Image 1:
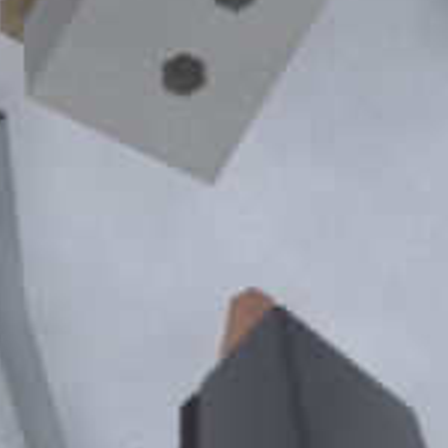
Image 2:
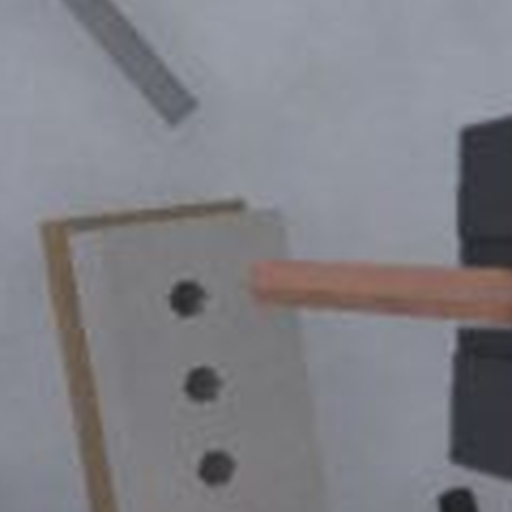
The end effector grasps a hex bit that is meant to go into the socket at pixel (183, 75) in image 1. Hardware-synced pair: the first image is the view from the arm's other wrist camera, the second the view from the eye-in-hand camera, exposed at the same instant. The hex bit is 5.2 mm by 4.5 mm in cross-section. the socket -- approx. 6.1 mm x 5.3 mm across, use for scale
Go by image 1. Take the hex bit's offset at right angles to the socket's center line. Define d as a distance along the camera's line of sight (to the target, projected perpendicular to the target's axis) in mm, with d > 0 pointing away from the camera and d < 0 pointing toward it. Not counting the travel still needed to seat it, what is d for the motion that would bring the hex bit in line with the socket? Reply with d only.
-5.4
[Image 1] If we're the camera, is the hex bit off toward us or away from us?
away from us
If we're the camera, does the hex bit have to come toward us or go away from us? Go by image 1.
toward us
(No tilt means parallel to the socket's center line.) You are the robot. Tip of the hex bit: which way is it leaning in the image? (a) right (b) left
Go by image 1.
a
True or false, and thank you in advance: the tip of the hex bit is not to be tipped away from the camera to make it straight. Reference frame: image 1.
True
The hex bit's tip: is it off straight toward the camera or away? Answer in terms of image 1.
Away, by 13°.
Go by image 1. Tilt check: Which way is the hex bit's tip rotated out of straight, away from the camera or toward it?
The tip is rotated 13° away from the camera.
